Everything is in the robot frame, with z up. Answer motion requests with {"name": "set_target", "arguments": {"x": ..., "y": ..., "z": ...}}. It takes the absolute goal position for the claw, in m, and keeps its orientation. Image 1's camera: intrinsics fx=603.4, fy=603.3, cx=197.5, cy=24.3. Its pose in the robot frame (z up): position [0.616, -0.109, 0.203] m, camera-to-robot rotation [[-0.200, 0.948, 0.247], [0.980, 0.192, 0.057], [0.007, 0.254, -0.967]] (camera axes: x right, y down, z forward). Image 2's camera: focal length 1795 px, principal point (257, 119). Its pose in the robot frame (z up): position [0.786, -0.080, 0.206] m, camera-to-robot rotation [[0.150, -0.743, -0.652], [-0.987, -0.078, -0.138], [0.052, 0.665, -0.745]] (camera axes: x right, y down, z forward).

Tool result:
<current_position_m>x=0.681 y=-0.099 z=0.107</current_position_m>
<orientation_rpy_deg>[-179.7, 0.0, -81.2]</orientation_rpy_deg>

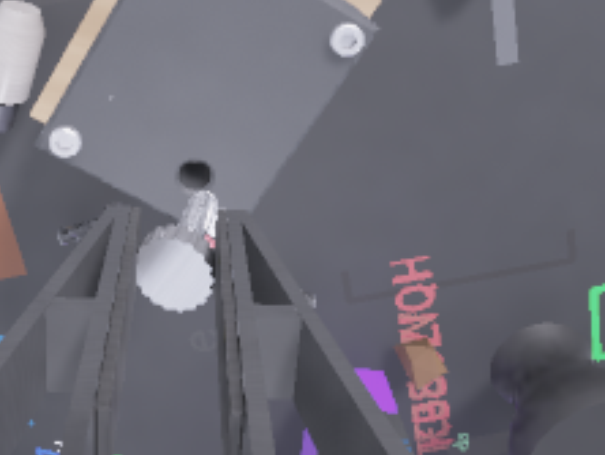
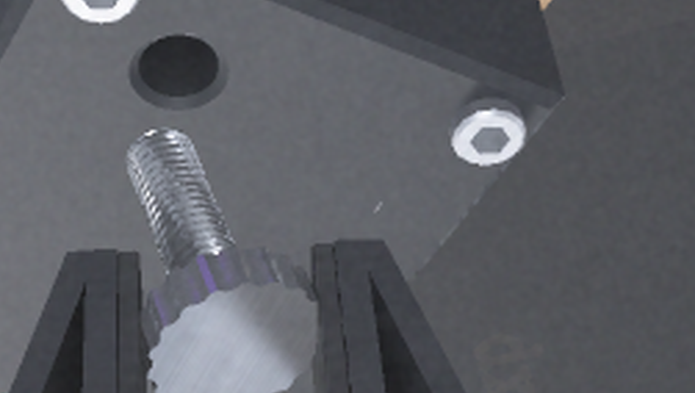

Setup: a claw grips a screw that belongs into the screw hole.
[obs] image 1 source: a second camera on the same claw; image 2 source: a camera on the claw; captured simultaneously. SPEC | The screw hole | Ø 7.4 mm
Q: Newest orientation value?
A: [-179.7, 0.0, -81.2]
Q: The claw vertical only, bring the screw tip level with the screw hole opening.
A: {"name": "set_target", "arguments": {"x": 0.681, "y": -0.099, "z": 0.097}}
